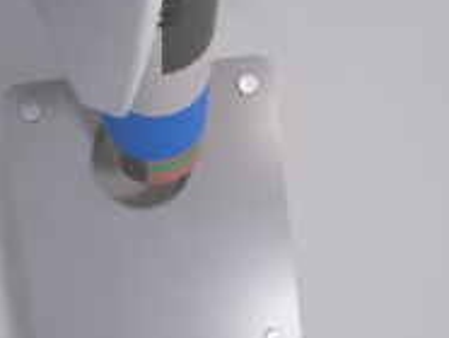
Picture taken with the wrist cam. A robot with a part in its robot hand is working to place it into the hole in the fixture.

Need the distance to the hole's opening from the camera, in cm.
17.0 cm
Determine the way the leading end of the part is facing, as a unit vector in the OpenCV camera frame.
[0.01, 0.22, 0.98]
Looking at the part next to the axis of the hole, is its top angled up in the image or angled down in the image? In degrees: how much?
up, 21 degrees
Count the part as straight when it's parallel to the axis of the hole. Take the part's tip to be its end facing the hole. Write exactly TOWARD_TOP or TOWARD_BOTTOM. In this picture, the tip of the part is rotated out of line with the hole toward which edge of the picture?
TOWARD_BOTTOM
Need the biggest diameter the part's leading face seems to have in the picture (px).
97 px
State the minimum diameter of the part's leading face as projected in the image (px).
88 px
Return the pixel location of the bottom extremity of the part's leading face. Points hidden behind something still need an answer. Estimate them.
[154, 185]
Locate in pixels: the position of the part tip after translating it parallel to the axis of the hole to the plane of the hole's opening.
[153, 143]
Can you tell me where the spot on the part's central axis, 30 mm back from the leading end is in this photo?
[153, 48]
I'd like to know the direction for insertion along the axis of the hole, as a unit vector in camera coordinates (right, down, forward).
[-0.04, -0.14, 0.99]
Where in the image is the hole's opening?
[141, 157]
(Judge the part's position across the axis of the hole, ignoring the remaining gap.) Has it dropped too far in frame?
No
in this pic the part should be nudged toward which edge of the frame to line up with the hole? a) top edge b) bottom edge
b
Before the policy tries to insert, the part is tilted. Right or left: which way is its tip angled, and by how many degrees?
Right, 3 degrees
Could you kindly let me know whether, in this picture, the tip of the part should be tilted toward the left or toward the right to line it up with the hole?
The tip should be tilted toward the left.
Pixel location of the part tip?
[154, 140]
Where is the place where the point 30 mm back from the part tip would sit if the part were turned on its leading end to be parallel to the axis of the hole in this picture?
[163, 117]
